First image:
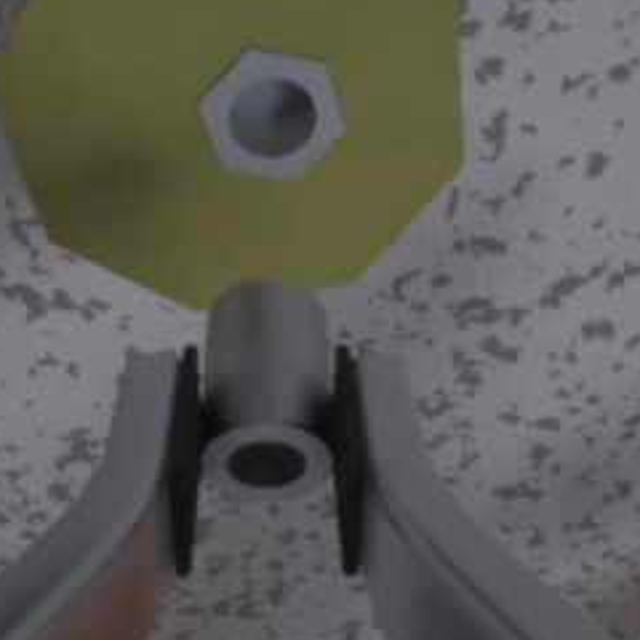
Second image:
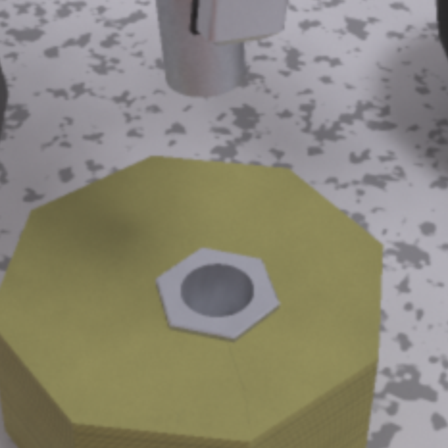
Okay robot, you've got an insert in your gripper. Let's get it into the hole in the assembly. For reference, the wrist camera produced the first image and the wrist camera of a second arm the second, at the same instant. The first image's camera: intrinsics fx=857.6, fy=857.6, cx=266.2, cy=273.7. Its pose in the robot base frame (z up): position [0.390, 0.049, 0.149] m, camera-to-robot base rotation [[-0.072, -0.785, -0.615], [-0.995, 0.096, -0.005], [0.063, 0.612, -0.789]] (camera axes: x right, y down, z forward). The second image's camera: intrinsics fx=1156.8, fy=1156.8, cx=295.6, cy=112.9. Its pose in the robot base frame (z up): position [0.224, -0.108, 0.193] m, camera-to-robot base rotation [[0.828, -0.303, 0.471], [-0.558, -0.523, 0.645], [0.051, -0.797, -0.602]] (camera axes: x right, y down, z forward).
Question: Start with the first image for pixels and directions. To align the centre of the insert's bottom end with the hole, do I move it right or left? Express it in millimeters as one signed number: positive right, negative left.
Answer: +4.6

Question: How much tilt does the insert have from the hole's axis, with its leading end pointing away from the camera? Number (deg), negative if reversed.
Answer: -4
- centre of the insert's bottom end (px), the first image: [266, 322]
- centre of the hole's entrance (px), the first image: [272, 119]
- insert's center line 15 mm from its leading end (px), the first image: [266, 413]
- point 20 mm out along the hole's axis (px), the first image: [281, 177]
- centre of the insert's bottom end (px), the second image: [206, 74]
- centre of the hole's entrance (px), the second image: [217, 289]
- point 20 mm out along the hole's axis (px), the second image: [218, 221]
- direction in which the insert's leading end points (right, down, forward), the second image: [0.04, 0.81, 0.59]
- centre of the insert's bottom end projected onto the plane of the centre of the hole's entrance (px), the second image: [204, 277]
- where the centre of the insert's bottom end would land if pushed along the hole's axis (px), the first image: [247, 124]
